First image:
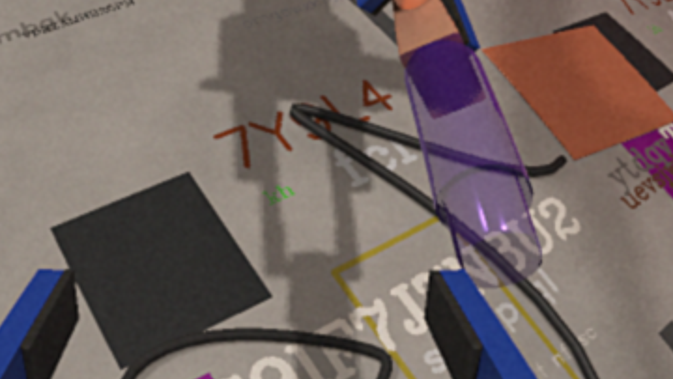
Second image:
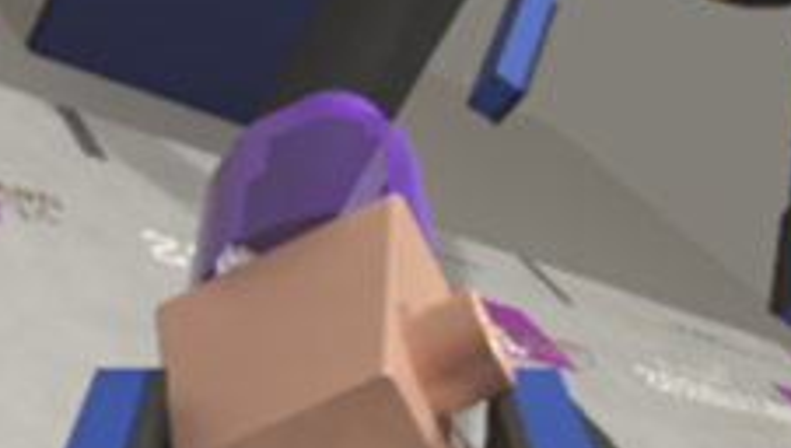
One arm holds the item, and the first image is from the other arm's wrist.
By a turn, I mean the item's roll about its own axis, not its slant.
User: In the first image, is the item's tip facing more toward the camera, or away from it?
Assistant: toward
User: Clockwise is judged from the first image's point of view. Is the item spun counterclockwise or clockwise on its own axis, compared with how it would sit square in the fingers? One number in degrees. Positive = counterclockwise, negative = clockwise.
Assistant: -27
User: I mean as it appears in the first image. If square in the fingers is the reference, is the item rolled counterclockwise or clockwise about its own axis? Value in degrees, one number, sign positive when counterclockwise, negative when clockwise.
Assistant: -27
